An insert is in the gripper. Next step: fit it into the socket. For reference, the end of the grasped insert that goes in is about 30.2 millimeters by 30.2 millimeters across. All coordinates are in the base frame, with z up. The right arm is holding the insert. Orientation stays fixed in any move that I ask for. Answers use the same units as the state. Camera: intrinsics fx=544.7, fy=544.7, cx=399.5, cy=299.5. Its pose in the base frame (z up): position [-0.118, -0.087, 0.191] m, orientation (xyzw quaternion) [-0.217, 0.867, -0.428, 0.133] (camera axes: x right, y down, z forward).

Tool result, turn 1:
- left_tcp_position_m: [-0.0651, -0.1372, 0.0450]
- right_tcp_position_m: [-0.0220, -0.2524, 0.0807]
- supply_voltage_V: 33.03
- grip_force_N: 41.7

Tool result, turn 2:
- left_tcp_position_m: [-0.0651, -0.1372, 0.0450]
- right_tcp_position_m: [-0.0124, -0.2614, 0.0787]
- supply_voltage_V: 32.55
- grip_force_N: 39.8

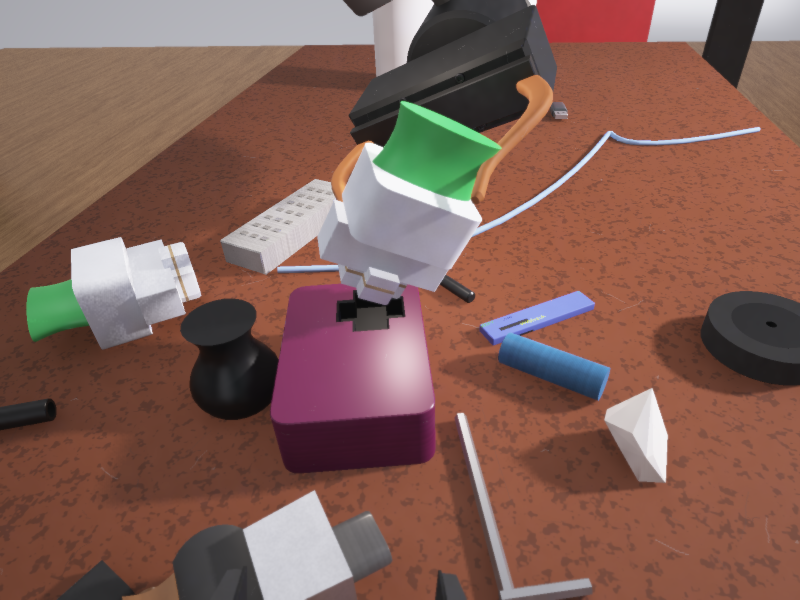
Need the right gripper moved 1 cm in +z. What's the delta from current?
[0.0000, 0.0000, 0.0100]
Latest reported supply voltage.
32.55 V
